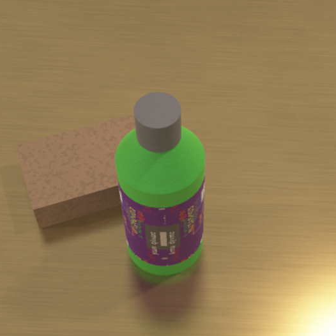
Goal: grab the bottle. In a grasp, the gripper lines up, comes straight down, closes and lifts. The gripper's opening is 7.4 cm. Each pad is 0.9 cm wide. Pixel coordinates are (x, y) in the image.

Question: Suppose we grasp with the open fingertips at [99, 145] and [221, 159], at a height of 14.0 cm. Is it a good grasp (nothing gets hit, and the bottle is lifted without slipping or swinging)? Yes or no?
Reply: No
